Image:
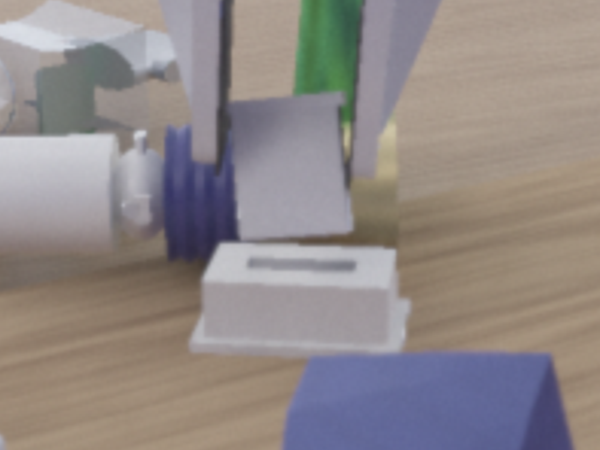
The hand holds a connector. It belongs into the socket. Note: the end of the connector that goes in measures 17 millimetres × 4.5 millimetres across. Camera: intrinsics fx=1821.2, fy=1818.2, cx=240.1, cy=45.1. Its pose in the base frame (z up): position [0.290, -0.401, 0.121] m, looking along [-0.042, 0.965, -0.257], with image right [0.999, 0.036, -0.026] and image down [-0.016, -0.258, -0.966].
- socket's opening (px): [301, 264]
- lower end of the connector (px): [296, 236]
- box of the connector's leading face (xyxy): [239, 231, 352, 241]
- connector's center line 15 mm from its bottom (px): [288, 139]
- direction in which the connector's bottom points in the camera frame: [0.09, 1.00, -0.04]
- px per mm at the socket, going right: 6.2
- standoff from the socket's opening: 9 mm
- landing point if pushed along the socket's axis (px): [297, 288]
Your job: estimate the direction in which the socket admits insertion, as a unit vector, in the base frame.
[0.00, 0.00, -1.00]
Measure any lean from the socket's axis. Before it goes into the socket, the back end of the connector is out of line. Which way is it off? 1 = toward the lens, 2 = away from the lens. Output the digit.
2
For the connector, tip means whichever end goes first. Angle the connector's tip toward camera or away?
away
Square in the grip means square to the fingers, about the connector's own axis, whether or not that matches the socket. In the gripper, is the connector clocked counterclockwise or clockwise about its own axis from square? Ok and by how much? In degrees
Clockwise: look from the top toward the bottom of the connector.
6 degrees clockwise
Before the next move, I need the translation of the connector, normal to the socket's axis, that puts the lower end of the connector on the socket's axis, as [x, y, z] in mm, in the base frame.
[0.5, 9.8, 0.0]
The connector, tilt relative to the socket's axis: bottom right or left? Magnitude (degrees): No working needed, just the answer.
4 degrees right
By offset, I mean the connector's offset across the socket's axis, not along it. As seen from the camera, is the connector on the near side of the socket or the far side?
near
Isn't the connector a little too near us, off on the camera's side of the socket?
Yes
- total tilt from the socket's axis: 18 degrees
